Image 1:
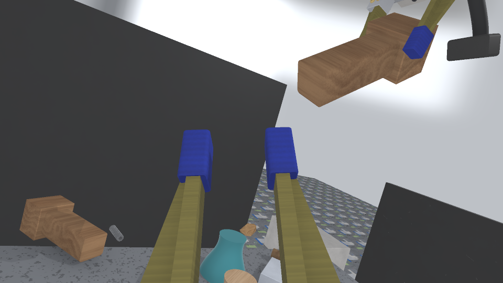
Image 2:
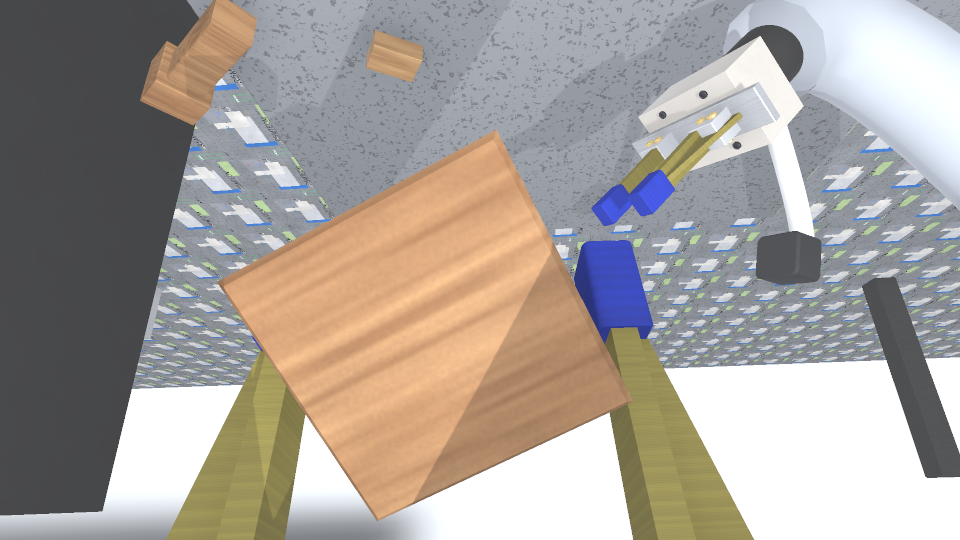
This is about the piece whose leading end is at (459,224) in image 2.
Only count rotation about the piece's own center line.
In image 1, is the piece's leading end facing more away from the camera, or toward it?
Toward
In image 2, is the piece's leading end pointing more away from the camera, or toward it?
Away
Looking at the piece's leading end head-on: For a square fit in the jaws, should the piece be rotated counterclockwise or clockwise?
Counterclockwise
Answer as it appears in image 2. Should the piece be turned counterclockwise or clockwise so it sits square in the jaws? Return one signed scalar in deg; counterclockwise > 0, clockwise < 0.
-26.5
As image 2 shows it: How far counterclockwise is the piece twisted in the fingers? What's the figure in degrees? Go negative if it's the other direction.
26.5
